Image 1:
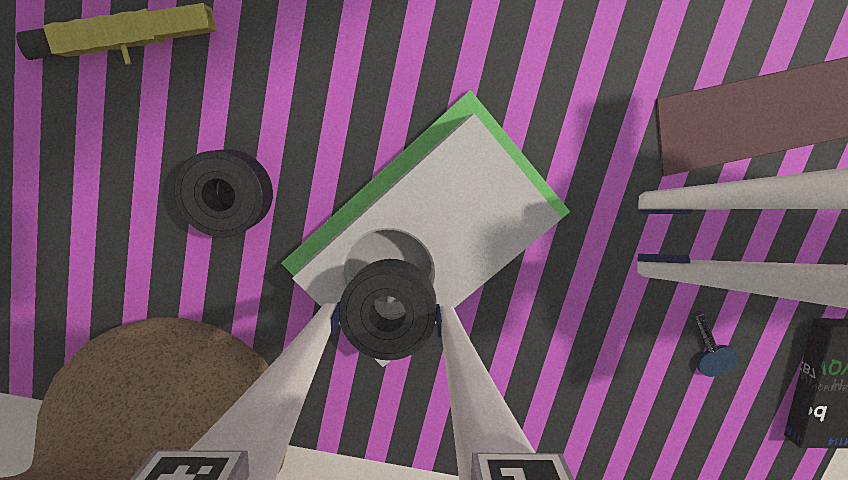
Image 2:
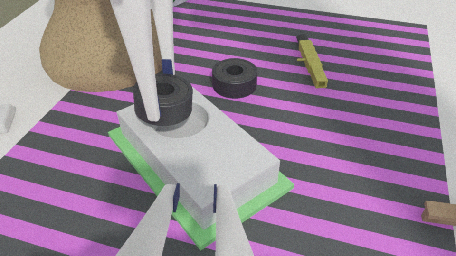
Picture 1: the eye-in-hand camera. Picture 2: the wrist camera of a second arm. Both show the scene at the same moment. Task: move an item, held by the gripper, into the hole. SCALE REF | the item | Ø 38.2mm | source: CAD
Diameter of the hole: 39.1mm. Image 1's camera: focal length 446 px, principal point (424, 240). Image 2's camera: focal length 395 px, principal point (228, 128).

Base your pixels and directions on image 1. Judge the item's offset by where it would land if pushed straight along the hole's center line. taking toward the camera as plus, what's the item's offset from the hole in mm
-9.5 mm
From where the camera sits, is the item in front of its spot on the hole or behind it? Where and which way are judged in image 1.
behind
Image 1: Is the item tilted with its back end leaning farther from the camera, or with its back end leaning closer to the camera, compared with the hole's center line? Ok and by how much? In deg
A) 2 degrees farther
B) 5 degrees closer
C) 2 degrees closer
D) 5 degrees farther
B
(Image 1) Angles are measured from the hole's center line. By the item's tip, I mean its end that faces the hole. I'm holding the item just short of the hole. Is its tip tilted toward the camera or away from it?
Away from the camera.
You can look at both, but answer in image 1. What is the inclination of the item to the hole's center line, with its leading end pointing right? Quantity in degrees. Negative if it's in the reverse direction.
4
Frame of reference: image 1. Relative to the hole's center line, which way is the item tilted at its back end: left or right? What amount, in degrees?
left, 4 degrees
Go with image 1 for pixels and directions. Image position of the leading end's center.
(391, 303)
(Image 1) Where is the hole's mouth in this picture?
(388, 273)
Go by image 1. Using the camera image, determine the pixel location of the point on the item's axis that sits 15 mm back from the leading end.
(387, 314)
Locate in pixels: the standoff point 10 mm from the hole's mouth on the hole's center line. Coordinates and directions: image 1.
(386, 281)
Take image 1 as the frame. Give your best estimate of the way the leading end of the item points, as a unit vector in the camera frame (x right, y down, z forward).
[0.04, -0.15, 0.99]
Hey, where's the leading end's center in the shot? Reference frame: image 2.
(163, 107)
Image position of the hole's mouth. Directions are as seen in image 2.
(179, 117)
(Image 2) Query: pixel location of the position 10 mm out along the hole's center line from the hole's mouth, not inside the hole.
(178, 106)
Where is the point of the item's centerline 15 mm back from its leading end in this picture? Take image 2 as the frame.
(163, 89)
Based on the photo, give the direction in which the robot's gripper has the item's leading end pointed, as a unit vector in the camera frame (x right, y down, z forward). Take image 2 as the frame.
[-0.09, 0.77, 0.63]
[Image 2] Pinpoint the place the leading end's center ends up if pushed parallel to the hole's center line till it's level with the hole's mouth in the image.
(165, 118)
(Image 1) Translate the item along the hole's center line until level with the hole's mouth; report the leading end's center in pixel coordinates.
(392, 295)
